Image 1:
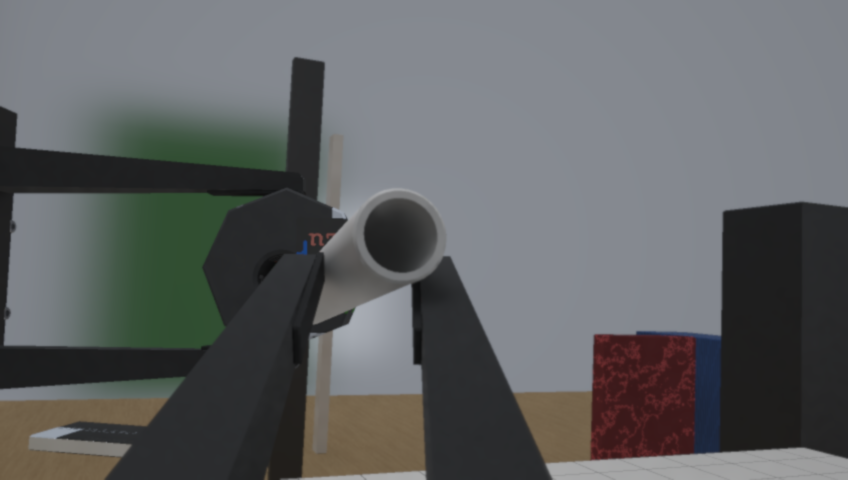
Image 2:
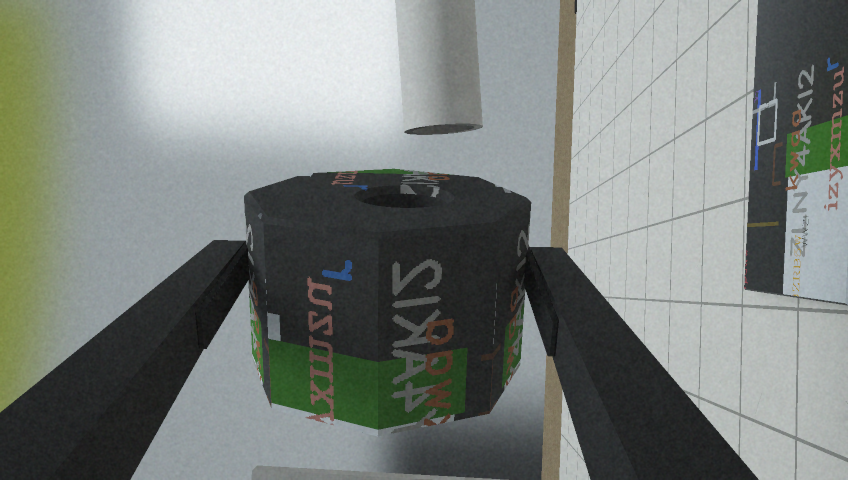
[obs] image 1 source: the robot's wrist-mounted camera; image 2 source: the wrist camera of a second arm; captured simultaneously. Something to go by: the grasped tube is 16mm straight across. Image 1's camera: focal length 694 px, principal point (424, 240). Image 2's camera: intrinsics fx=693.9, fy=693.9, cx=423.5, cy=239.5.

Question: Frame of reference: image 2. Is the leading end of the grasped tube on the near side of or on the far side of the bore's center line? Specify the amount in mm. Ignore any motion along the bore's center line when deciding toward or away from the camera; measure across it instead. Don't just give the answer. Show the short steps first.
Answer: Tip at (443, 129), bore at (404, 195)
Gap along the axis ≈ 11.4 mm
Pushed straight in, it lands at (441, 184)
Its miss has a component of 12.1 px to the far side
Scale that way ≈ 1.07 px/mm
Offset = 12.1 / 1.07 = 11.3 mm
Answer: 11.3 mm to the far side

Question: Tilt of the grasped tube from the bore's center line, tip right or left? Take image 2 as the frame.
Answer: right

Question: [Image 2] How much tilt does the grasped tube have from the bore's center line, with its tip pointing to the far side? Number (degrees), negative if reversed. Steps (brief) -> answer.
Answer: If it were straight, the grasped tube would be seen about 83° from end-on
It's seen about 97° from end-on
Its tail end leans 97 - 83 = 14° to the far side, so its tip points to the near side
Answer: -14
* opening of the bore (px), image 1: (280, 277)
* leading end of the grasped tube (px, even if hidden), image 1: (309, 300)
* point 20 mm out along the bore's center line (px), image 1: (269, 275)
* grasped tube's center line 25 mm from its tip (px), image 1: (320, 292)
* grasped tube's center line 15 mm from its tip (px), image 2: (438, 55)
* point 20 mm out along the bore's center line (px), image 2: (405, 89)
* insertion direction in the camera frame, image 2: [-0.02, 0.96, 0.28]
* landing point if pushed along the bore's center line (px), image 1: (313, 300)

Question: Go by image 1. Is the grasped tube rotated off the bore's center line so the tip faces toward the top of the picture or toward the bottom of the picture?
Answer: down

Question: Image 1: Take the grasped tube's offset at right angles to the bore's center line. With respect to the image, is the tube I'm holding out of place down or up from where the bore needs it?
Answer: down

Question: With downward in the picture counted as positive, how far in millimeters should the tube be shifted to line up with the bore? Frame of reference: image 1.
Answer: -7.6 mm
